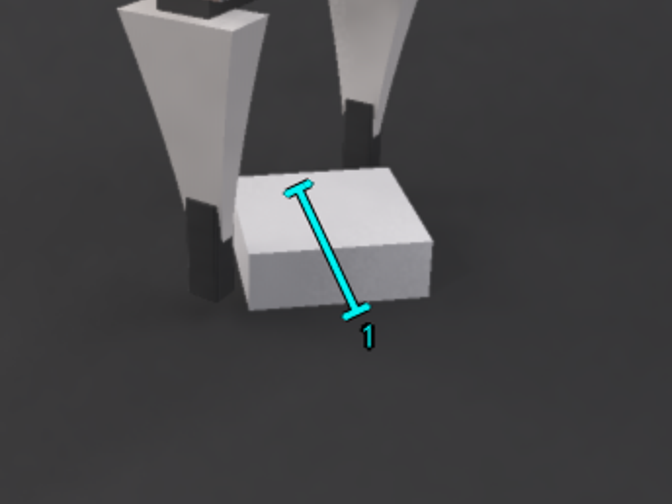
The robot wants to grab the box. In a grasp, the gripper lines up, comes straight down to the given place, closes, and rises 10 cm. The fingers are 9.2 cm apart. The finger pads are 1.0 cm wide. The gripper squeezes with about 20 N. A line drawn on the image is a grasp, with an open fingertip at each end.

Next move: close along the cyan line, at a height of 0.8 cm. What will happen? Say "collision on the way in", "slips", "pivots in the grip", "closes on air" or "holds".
holds
